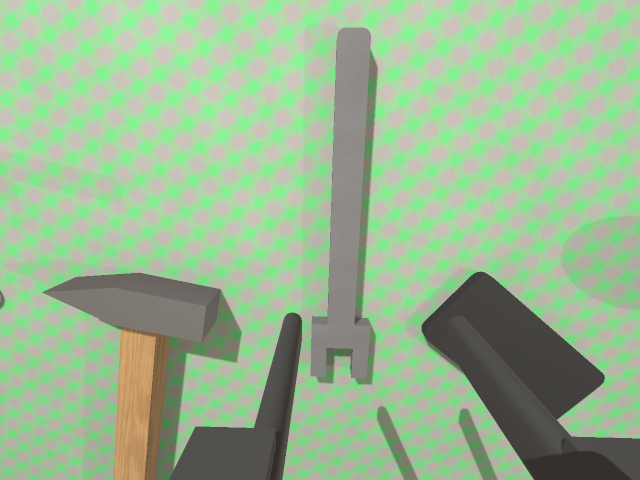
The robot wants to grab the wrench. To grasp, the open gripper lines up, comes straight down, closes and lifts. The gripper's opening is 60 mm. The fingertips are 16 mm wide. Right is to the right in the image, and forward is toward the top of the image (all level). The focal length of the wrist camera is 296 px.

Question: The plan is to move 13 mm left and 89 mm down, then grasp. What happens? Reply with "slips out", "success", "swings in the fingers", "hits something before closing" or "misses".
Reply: misses
